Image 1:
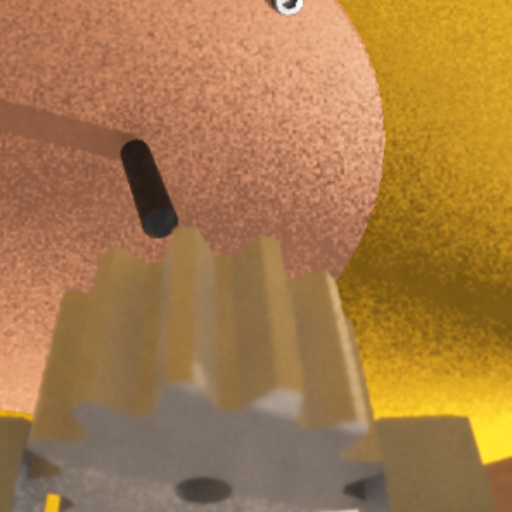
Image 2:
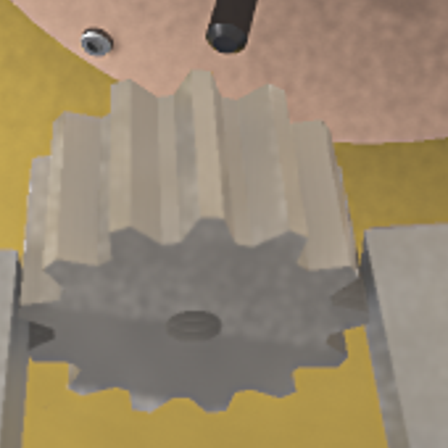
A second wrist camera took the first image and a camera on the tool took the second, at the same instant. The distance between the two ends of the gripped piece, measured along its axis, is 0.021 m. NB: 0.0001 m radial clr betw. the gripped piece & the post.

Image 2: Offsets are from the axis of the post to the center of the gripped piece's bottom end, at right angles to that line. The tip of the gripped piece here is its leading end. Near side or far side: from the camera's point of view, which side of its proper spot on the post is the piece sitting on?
Near side
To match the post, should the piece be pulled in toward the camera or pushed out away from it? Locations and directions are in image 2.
Pushed out
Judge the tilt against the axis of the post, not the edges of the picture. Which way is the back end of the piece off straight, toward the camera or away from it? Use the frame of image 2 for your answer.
Toward the camera, by 3.8°.
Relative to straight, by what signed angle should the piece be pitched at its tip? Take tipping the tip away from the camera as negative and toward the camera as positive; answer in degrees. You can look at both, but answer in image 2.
+3.8°
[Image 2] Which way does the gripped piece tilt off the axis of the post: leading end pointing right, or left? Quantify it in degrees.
left, 14.4 degrees
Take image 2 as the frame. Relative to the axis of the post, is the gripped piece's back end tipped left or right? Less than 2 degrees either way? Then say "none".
right
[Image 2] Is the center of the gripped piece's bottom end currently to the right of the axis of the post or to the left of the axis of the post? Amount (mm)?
left, 0.2 mm
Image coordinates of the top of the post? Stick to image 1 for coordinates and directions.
(161, 227)
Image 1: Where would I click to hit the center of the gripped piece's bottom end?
(203, 347)
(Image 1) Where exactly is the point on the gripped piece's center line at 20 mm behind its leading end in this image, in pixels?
(203, 485)
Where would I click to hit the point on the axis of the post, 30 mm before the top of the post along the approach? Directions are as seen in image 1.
(211, 366)
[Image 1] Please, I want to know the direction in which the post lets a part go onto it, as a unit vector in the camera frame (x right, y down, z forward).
[-0.26, -0.69, 0.67]
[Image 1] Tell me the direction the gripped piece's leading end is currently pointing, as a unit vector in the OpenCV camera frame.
[0.00, -0.72, 0.69]
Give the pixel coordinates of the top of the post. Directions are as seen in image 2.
(224, 44)
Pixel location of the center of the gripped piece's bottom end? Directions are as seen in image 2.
(185, 180)
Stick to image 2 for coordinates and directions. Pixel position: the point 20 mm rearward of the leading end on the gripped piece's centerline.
(193, 320)
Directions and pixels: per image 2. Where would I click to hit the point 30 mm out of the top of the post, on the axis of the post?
(178, 210)
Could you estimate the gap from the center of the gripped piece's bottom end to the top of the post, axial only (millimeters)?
25.9 mm
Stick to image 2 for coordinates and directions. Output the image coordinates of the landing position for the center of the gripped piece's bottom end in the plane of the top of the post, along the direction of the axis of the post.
(224, 40)
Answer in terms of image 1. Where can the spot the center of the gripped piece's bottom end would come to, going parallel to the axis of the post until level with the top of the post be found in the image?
(162, 232)
